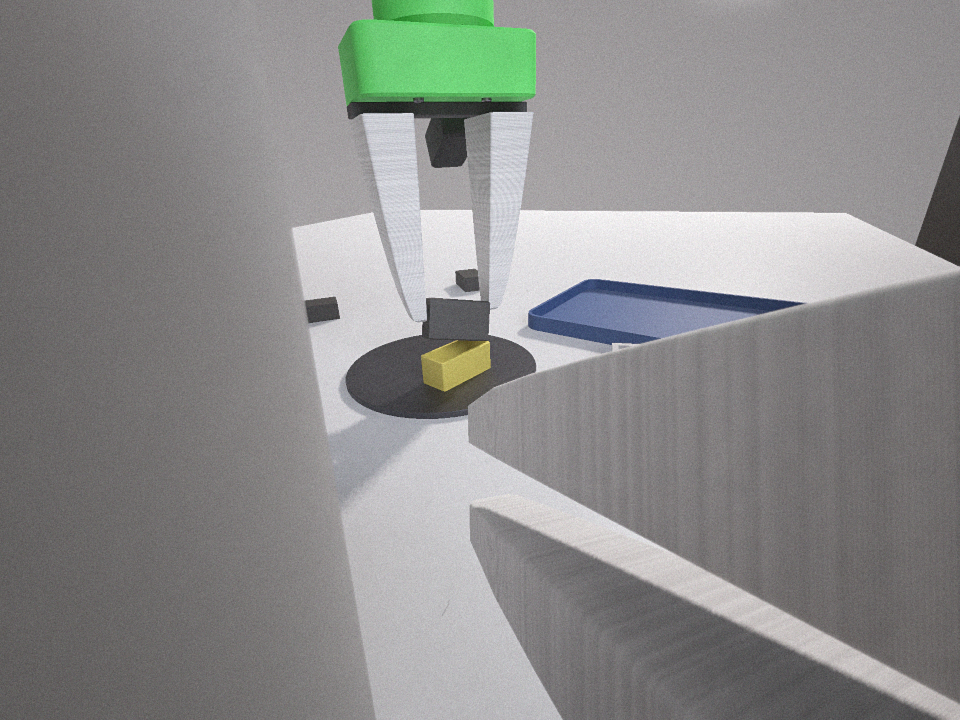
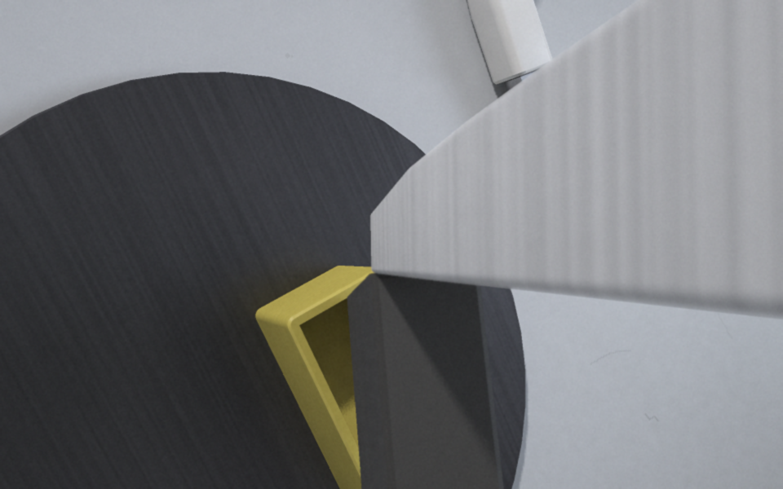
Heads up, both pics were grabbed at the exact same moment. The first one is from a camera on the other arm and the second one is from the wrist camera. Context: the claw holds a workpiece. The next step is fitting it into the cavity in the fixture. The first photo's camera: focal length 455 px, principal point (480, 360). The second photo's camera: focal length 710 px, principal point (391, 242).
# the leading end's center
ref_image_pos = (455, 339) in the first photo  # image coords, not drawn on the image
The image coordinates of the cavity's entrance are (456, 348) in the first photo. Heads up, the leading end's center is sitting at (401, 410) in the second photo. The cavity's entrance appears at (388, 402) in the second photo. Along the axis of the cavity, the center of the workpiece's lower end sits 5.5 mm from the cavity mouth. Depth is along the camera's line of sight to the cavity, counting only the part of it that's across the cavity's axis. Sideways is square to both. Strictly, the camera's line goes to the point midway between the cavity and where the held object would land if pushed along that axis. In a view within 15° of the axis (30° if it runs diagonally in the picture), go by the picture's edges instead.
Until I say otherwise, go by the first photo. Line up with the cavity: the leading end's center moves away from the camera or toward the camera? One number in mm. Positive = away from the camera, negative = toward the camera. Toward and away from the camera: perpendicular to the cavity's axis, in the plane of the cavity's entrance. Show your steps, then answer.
The first photo: leading end at (455, 339), cavity at (456, 348)
The second photo: leading end at (401, 410), cavity at (388, 402)
Let g be the gap along the axis, d the offset away from the first photo's camera, and s the offset to the right in the first photo
s ≈ -0.4 mm
In the first photo it looks 5.2 mm out along the axis: 0.92 g + 0.38 d = 5.2
In the second photo it looks 2.4 mm out along the axis: 0.49 g - 0.87 d - 0.11 s = 2.4
Solving: g = 5.5 mm, d = 0.4 mm
So: -0.4
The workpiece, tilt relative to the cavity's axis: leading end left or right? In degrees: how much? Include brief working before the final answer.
Leading end at (455, 339)
20 mm back along its center line: (456, 306)
If it were straight, that would be at (453, 307)
The difference has a component of 3.7 px right
At about 1.69 px/mm, that's 3.7 / 1.69 = 2.2 mm
Its back end leans asin(2.2 / 20) = 6° that way, so its leading end points left
So: Left, 6°
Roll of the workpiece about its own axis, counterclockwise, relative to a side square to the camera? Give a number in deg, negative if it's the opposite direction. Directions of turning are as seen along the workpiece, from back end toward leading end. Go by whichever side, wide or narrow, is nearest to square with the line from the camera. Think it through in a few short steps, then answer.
Across its leading end, its midline runs from (426, 338) to (482, 340)
Square to the camera, that would run from (425, 338) to (484, 341)
So it's rolled about 20° counterclockwise
So: 20
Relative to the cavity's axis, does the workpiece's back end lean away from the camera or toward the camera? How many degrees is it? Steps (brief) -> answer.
Leading end at (455, 339)
20 mm back along its center line: (456, 306)
If it were straight, that would be at (453, 307)
The difference has a component of 3.2 px away from the camera
At about 0.5 px/mm, that's 3.2 / 0.5 = 6.4 mm
Its back end leans asin(6.4 / 20) = 19° that way, so its leading end points toward the camera
So: Away, 19°
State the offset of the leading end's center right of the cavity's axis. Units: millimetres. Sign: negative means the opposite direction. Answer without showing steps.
-0.4
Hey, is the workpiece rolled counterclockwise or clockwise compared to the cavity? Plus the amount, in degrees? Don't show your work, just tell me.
Clockwise, 25°
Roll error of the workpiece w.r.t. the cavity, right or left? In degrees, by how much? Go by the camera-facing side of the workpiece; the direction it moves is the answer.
Left, 25°
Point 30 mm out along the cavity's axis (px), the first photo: (453, 300)
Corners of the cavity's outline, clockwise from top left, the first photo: (423, 355), (468, 336), (486, 341), (442, 362)
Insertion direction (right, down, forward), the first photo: [0.04, 0.91, 0.41]
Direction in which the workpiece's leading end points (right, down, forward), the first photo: [-0.05, 0.99, 0.09]
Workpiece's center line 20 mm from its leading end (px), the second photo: (433, 412)
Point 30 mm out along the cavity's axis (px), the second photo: (493, 446)
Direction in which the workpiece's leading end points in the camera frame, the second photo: [-0.19, 0.21, 0.96]
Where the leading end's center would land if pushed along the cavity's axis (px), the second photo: (386, 403)
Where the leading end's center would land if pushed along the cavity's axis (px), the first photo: (455, 348)
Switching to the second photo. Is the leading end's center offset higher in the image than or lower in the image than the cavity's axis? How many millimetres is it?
Lower, 0.4 mm
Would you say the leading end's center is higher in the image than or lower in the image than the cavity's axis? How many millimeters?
Lower, 0.4 mm
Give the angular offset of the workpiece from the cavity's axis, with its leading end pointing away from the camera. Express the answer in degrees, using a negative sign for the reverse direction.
19
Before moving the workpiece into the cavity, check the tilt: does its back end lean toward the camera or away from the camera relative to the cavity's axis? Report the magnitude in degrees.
Toward, 19°
